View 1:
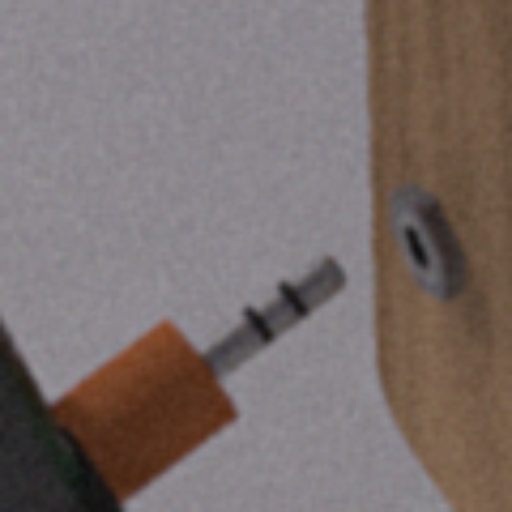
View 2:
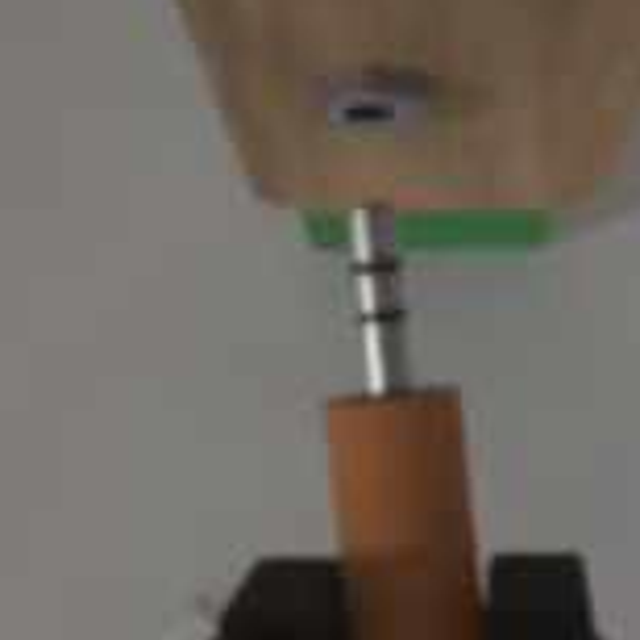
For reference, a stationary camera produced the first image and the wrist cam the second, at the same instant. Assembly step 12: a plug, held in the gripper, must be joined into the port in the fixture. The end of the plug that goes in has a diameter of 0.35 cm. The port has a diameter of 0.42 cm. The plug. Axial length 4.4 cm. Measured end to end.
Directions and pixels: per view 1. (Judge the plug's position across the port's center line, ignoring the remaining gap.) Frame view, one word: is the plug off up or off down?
up

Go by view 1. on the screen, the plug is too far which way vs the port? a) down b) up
b

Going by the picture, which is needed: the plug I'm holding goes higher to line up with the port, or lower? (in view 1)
lower

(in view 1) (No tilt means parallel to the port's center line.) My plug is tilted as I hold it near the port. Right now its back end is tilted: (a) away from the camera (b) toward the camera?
a

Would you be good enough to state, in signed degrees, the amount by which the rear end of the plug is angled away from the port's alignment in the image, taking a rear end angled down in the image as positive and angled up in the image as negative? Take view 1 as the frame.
+12.6°

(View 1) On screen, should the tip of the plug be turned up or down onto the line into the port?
down

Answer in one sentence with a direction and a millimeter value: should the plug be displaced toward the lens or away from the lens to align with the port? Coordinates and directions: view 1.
It should be displaced 2.0 mm away from the lens.

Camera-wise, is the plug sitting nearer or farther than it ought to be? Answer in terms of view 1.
nearer

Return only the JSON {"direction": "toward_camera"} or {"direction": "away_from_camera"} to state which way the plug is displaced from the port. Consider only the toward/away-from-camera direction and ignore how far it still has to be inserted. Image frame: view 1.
{"direction": "toward_camera"}
